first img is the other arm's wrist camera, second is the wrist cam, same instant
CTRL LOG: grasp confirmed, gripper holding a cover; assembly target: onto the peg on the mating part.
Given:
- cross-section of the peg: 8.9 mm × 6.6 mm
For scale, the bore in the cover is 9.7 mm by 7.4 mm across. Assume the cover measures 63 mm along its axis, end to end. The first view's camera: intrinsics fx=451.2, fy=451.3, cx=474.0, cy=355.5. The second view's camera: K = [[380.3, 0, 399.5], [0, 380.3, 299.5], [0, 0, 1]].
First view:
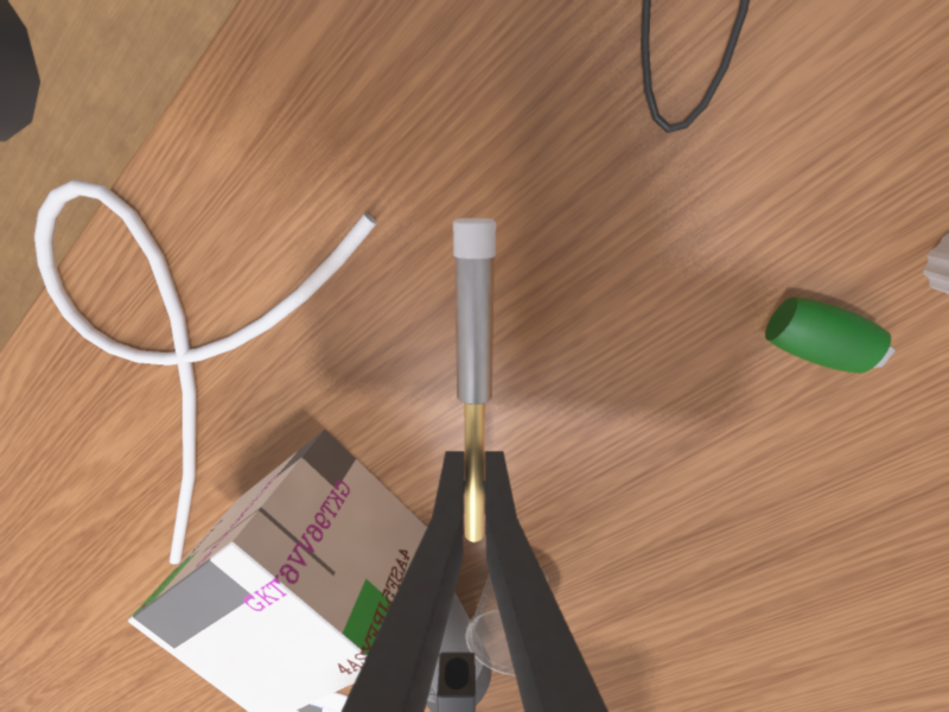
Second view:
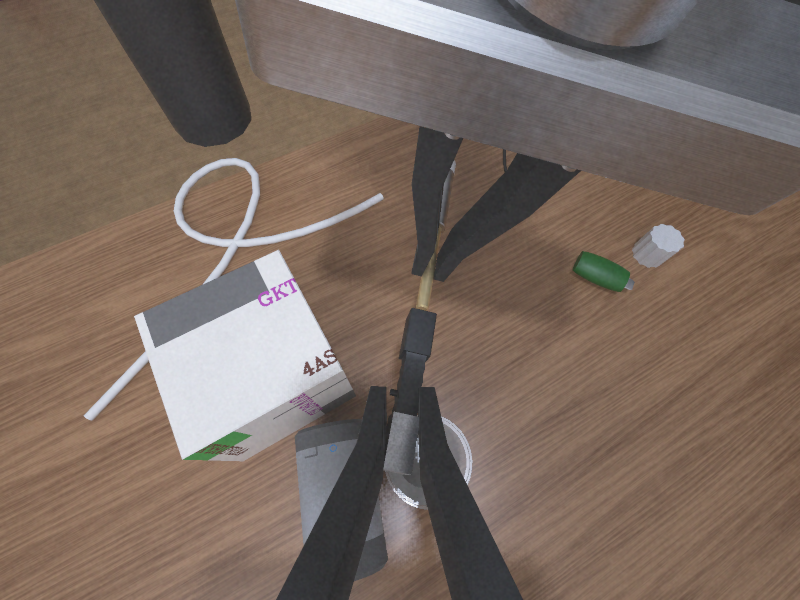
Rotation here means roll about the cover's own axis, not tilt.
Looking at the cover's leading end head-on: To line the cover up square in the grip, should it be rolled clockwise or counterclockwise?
clockwise

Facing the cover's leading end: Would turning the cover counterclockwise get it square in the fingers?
no

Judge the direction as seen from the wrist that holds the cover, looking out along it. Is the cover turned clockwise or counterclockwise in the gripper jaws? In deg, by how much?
clockwise, 10°
